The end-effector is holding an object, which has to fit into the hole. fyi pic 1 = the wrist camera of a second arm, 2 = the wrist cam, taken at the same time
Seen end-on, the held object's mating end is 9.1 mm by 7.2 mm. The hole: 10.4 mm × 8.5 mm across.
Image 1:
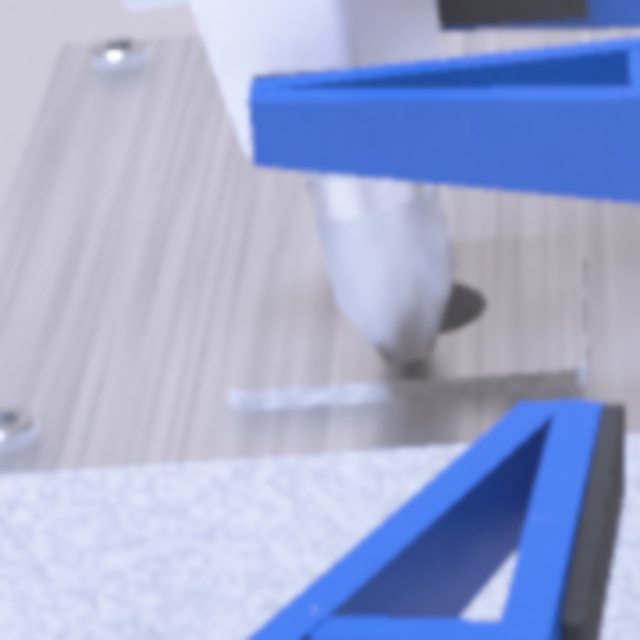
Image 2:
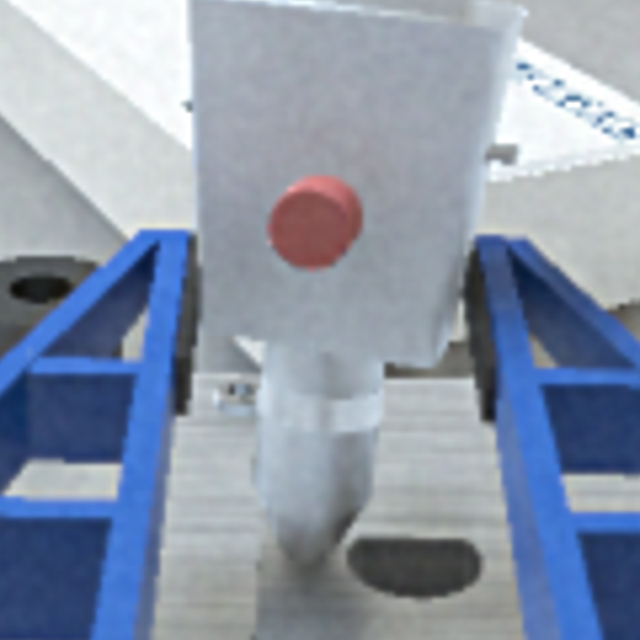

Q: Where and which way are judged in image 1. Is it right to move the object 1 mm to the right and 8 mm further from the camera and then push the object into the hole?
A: Not yet. Swing the object's upper end 8° to the right and 5° nearer to the camera, pivoting on its tip. Roll it 14° anticlockwise, as seen from its upper end. Then make that move, and slide it straight in.
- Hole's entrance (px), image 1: (411, 309)
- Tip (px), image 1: (408, 353)
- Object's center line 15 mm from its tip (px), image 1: (356, 144)
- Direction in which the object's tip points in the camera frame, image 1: [0.20, 0.93, 0.29]
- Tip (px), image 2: (306, 553)
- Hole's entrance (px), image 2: (414, 560)
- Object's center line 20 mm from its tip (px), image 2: (329, 302)
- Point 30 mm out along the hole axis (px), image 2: (429, 197)
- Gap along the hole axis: 0 mm
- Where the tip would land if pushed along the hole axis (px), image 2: (306, 557)
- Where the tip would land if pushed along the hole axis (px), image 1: (408, 358)
